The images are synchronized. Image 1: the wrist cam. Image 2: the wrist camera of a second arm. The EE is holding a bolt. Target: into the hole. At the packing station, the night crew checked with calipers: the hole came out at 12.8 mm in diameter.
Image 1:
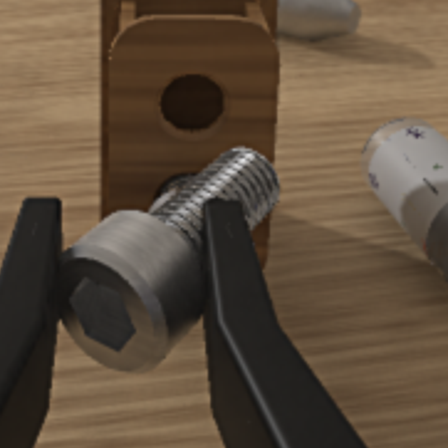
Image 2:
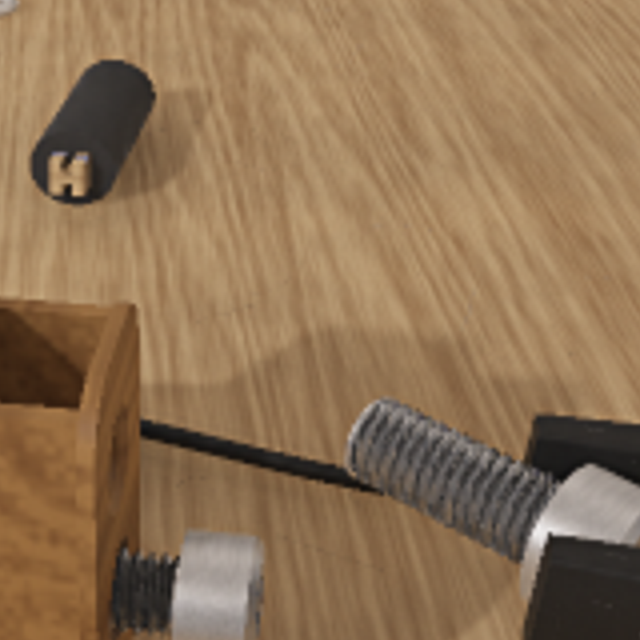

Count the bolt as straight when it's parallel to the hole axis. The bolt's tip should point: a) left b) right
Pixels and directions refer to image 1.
a
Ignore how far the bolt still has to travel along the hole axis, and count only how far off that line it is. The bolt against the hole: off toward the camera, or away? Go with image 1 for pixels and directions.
toward the camera
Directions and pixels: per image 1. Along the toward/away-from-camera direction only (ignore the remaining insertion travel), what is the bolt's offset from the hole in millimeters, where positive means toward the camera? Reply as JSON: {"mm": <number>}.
{"mm": 1}
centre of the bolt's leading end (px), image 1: x=249, y=179
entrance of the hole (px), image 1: x=192, y=106
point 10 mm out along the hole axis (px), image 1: x=195, y=129
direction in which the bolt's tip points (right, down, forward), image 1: [0.57, -0.28, 0.77]
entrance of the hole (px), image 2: x=118, y=459
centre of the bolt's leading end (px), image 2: x=369, y=435
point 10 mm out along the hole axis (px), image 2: x=194, y=466
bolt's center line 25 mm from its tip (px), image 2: x=533, y=519
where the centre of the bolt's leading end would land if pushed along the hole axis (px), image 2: x=128, y=414
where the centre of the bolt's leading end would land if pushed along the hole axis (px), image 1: x=230, y=95
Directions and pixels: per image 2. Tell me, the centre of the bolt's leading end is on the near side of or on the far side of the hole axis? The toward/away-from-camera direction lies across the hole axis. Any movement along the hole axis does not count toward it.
far side
